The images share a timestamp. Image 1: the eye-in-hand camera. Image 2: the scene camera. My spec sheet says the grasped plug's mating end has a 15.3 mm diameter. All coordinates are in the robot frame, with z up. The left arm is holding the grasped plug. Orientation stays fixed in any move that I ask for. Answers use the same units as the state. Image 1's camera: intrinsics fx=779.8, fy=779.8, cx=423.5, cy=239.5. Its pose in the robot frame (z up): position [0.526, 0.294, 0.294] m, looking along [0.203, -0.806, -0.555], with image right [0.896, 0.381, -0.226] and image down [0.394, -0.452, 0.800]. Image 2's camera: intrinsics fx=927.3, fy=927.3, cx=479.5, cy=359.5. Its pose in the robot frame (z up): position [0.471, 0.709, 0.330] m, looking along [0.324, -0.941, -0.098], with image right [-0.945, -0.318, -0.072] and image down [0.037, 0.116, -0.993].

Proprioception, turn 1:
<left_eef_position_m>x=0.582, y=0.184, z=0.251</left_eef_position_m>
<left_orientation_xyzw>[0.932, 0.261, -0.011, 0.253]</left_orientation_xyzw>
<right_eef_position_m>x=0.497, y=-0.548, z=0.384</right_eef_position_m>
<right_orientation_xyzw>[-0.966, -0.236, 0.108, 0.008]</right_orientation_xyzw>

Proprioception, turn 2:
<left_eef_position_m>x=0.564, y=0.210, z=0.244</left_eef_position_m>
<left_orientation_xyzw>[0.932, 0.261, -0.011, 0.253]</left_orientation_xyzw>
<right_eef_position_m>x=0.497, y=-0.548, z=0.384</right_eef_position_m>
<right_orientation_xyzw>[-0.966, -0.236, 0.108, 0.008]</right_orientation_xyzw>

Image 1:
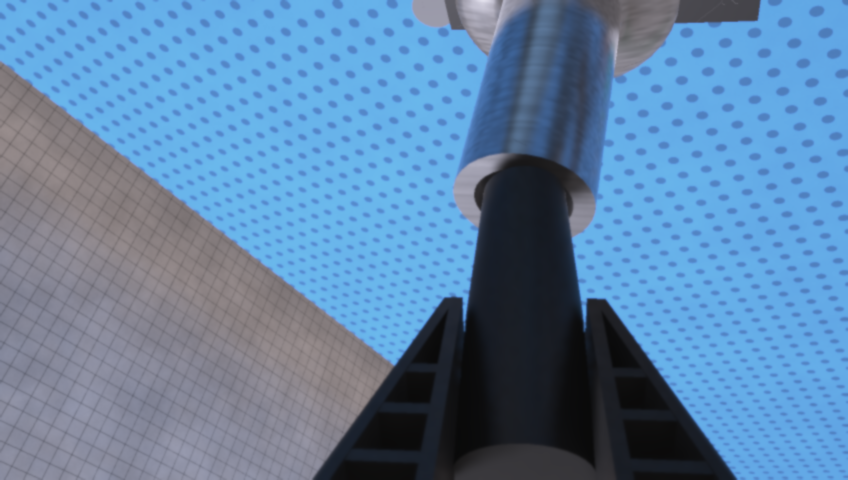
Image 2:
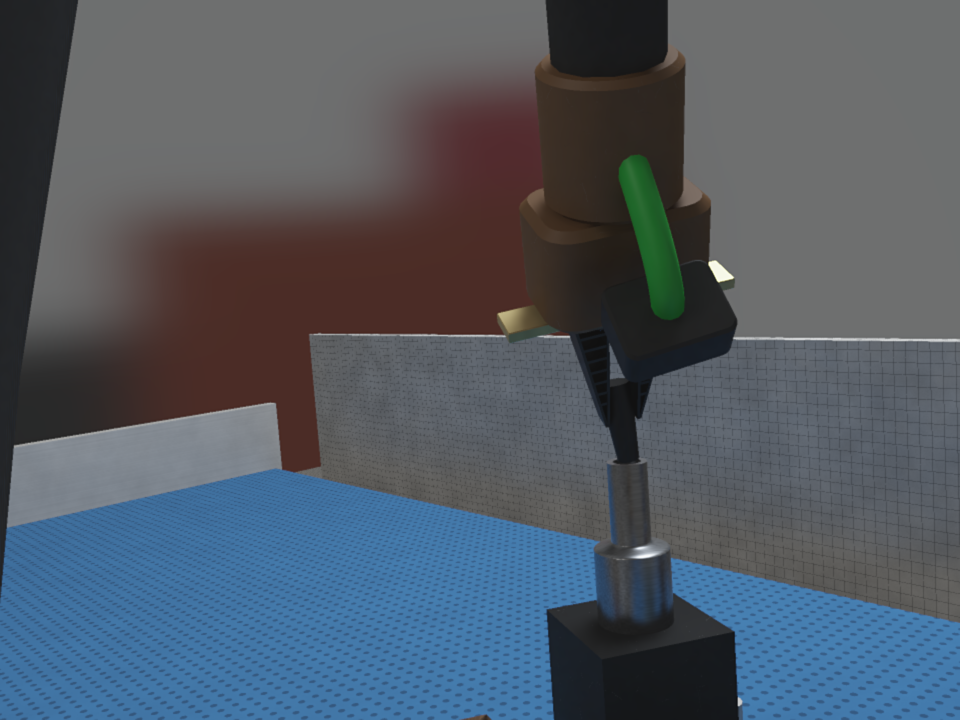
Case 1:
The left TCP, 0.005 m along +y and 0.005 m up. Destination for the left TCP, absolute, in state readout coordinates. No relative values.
x=0.564, y=0.215, z=0.249
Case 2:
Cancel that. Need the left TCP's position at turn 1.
x=0.582, y=0.184, z=0.251
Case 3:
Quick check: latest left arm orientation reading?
[0.932, 0.261, -0.011, 0.253]
